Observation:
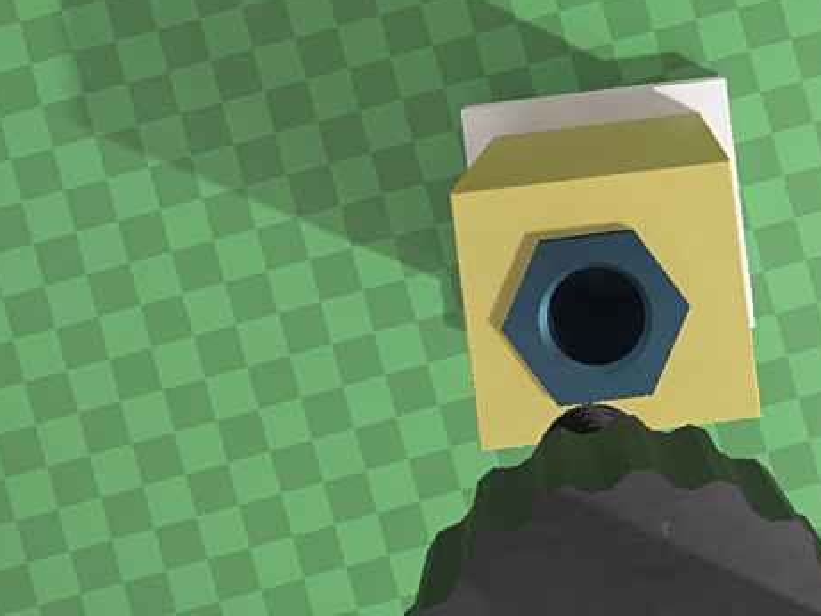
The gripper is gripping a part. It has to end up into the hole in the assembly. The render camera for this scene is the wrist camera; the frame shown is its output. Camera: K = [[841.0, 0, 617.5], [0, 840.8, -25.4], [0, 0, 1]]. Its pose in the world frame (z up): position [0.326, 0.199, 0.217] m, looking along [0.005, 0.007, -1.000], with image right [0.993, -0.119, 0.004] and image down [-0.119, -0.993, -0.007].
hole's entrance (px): [595, 319]
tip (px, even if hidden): [592, 463]
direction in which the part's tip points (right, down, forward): [-0.10, 0.17, 0.98]
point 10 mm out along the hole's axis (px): [594, 338]
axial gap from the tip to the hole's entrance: 40.5 mm
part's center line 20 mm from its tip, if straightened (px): [588, 544]
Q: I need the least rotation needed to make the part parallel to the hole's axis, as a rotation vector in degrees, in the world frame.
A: [9, -7, 0]
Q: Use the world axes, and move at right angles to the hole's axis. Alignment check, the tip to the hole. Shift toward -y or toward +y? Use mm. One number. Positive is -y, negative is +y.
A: -7.8
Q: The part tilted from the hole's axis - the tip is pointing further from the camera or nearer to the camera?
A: further
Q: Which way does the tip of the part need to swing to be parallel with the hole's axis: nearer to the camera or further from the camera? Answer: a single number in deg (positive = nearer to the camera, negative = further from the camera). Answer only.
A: 10
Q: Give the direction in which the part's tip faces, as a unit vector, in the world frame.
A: [-0.11, -0.15, -0.98]
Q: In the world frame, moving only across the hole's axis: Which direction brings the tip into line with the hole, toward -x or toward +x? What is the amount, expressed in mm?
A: 0.6 mm +x
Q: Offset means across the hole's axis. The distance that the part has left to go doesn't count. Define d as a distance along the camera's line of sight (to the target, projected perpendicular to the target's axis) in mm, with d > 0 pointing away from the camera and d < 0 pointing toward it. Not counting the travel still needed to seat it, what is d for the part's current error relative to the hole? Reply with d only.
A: 7.8
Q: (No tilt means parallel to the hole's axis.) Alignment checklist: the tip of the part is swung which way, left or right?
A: left
